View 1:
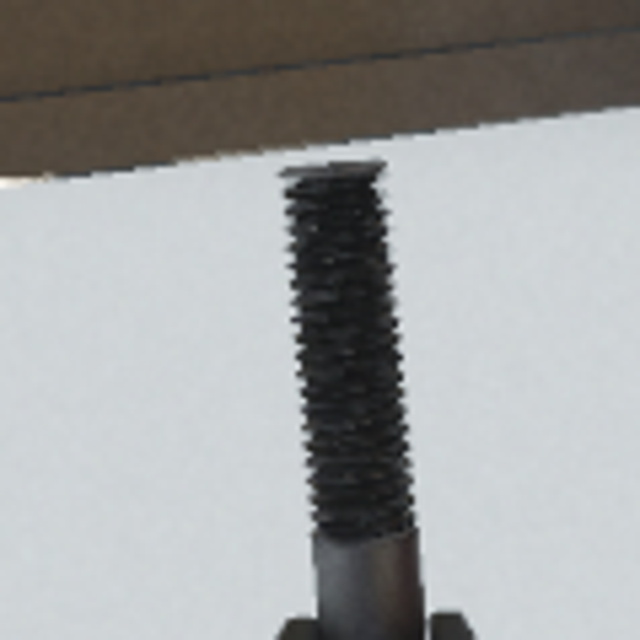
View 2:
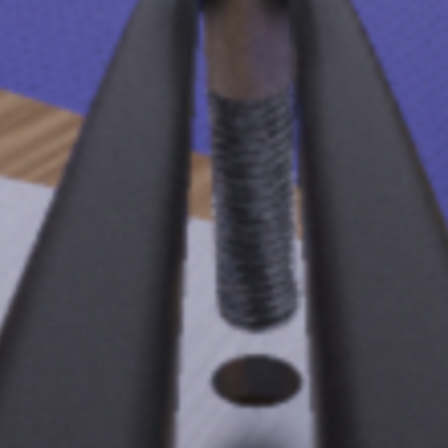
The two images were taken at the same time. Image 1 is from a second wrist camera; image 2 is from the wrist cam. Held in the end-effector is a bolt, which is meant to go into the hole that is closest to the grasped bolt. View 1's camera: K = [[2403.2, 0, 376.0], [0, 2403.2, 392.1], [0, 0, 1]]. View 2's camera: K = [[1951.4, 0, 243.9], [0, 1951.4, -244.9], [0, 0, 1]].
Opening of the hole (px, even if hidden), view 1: [327, 53]
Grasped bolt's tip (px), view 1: [332, 165]
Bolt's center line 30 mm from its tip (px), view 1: [369, 583]
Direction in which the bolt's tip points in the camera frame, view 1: [-0.09, -0.98, -0.15]
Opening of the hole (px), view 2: [256, 380]
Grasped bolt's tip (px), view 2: [258, 308]
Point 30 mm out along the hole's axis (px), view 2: [257, 98]
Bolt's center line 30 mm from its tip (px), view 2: [246, 40]
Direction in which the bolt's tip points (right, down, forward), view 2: [0.04, 0.92, 0.40]
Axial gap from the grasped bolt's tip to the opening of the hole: 7.8 mm
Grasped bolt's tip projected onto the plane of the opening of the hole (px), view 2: [258, 379]
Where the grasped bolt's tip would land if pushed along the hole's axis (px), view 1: [326, 53]
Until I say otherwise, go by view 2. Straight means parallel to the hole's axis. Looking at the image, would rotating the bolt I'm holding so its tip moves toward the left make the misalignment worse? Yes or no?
No
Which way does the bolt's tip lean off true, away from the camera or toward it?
Away
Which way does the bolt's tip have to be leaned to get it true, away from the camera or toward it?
Toward
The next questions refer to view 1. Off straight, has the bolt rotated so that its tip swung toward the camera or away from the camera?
Away from the camera
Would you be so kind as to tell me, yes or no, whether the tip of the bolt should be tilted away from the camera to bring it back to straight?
No
